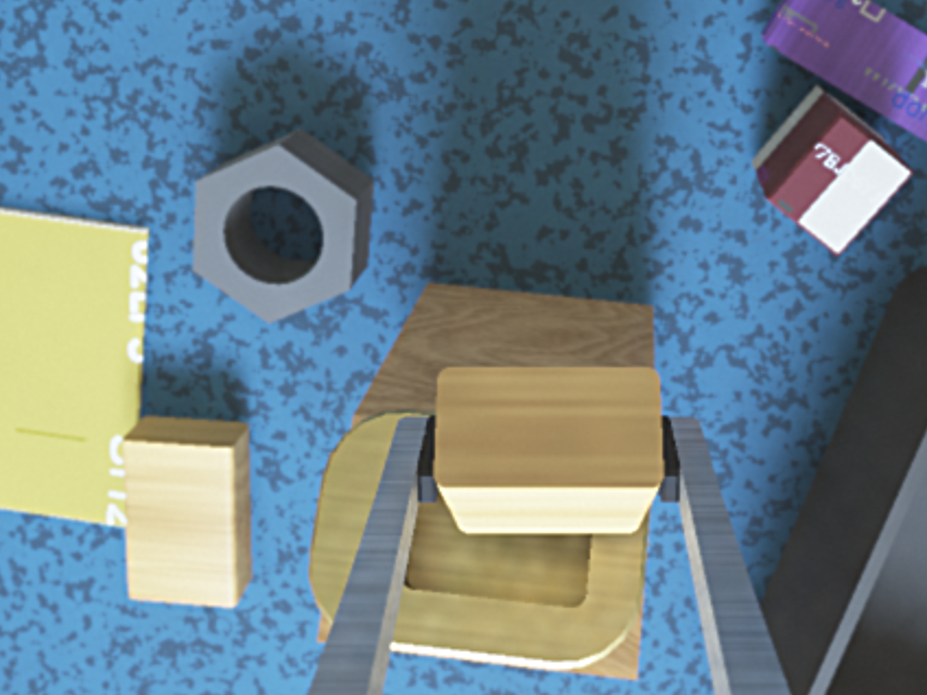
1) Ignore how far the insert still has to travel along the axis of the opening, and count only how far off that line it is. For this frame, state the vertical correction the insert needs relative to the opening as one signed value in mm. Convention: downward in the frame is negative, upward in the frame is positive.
-7.9 mm
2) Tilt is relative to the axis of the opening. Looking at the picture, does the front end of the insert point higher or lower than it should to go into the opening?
lower
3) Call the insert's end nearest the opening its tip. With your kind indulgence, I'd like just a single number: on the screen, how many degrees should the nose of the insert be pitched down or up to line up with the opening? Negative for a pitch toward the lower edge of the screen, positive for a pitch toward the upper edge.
+3°
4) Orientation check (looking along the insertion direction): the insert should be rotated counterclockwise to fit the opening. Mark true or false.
False
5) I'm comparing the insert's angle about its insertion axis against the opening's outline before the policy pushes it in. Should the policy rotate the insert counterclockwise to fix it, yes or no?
No.
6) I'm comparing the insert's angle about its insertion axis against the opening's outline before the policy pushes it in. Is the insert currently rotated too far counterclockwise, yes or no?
Yes.
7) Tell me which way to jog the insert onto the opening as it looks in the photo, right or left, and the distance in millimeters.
Left, 7.0 millimeters
